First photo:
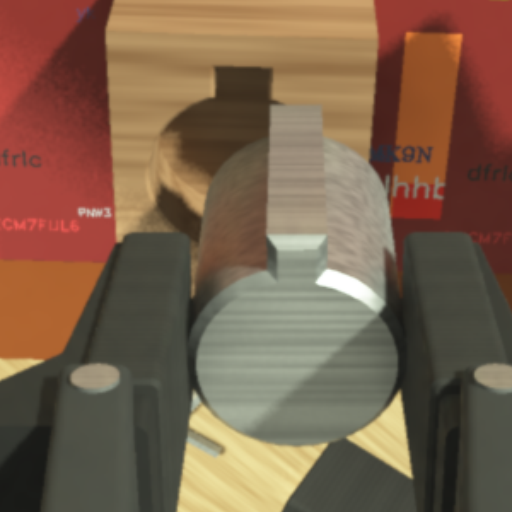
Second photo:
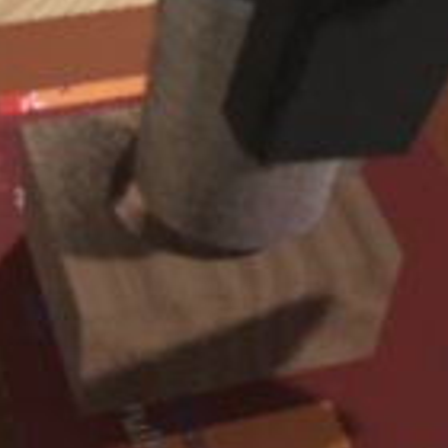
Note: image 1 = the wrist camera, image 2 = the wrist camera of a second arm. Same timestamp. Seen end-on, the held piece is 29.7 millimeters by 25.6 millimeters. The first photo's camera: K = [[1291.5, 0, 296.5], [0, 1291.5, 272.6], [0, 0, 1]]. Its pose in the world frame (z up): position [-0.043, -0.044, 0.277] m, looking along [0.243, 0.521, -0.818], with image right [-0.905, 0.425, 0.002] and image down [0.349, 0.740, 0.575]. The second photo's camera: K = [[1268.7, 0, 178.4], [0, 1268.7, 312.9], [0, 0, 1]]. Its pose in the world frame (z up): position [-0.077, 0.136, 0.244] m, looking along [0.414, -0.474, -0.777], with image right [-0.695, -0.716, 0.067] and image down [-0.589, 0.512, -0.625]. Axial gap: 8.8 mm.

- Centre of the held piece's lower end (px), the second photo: (229, 183)

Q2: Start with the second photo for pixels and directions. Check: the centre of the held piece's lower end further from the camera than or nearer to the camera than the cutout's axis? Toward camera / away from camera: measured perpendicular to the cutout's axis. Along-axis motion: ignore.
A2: Nearer

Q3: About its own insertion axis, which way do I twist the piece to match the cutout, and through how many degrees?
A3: Clockwise, through 2 degrees.

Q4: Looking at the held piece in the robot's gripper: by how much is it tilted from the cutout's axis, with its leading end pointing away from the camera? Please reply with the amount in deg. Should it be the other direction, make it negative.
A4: -1
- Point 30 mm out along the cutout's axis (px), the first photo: (232, 301)
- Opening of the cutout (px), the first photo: (240, 178)

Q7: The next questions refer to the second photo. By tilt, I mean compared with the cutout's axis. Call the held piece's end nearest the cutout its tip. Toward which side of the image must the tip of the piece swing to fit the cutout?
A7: Right

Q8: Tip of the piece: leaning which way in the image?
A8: Left
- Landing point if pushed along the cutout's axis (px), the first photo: (296, 180)
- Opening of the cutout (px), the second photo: (205, 187)
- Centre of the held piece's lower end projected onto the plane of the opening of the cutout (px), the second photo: (223, 228)
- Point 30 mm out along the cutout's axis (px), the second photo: (225, 14)
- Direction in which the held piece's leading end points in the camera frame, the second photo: [-0.12, 0.64, 0.76]
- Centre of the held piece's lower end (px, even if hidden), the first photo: (296, 212)
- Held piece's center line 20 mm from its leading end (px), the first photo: (296, 290)
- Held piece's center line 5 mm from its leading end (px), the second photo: (235, 155)
